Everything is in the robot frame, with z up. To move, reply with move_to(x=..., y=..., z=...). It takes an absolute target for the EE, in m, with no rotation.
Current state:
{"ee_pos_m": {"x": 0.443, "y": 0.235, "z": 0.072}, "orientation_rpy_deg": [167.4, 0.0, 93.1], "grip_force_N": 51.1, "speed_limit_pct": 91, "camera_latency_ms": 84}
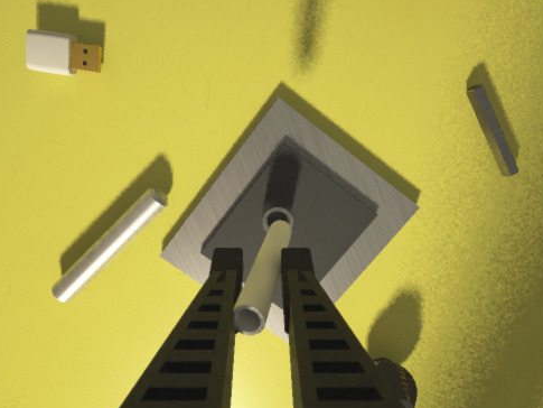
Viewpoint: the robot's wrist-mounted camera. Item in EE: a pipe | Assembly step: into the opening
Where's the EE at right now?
{"x": 0.443, "y": 0.235, "z": 0.072}

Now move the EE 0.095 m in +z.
move_to(x=0.443, y=0.235, z=0.167)

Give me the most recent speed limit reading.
91%
